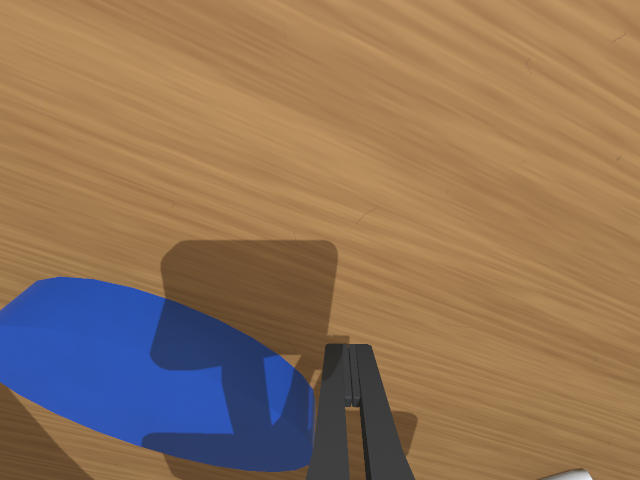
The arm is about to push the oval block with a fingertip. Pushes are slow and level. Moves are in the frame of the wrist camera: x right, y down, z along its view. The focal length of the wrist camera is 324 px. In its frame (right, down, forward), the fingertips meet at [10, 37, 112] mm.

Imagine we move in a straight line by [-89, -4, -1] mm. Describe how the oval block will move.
It slides, and turns counterclockwise by about 10° (seen from above).
